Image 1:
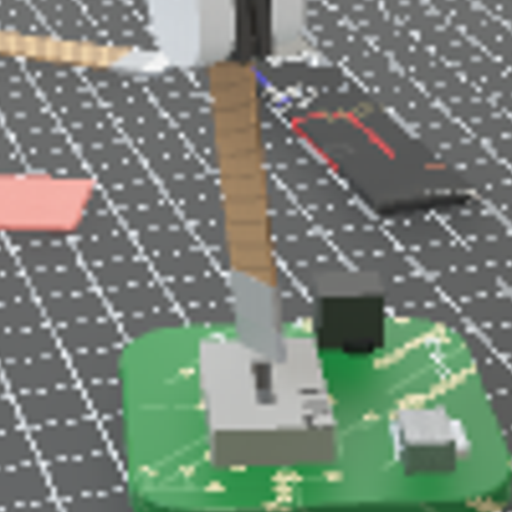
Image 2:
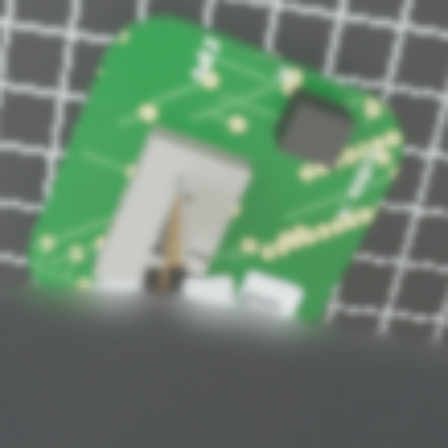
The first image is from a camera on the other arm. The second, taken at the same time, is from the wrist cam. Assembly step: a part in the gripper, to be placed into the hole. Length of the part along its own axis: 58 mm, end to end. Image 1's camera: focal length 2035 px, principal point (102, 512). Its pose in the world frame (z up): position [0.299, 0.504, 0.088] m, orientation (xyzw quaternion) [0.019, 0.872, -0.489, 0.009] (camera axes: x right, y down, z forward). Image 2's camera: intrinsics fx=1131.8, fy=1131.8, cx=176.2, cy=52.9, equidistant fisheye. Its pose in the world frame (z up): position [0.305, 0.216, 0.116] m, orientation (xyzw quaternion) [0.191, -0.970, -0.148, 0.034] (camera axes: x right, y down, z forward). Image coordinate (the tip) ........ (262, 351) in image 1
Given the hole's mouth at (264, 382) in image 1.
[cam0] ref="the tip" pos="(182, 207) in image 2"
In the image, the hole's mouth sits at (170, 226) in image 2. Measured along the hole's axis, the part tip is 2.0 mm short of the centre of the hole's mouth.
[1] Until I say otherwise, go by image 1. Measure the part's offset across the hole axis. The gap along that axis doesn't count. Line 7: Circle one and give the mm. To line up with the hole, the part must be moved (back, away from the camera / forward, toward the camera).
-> Forward, toward the camera, 4.2 mm

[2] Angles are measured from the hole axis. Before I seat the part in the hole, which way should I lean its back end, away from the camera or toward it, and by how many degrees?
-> Toward the camera, by 5 degrees.

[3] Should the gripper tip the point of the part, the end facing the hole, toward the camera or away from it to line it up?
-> Away from it

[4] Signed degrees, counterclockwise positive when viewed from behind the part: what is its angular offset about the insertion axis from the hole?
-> +26

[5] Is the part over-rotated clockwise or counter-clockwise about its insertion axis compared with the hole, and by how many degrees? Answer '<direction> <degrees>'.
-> counter-clockwise 26

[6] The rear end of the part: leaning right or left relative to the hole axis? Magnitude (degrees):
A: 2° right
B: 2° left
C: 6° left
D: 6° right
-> C
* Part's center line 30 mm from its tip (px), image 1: (235, 116)
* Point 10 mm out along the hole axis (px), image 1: (265, 308)
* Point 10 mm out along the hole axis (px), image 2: (171, 258)
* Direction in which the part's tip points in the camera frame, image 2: [0.04, -0.17, 0.98]
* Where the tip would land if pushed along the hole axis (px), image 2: (182, 201)
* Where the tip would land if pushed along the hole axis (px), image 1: (261, 366)

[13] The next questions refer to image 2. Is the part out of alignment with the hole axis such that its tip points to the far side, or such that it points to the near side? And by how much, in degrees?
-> Far side, 8°

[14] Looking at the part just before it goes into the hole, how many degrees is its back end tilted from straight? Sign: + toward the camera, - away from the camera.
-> +8°
